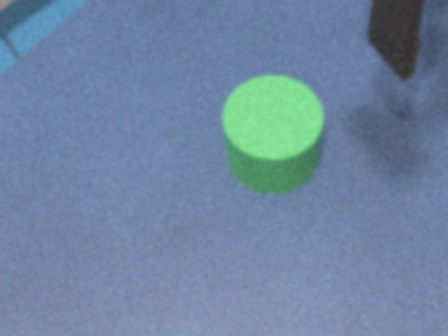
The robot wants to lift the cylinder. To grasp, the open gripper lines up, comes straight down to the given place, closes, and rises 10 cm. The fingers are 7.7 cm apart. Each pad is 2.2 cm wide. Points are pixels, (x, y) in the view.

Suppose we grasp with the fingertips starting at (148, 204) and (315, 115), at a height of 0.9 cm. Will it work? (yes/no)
yes
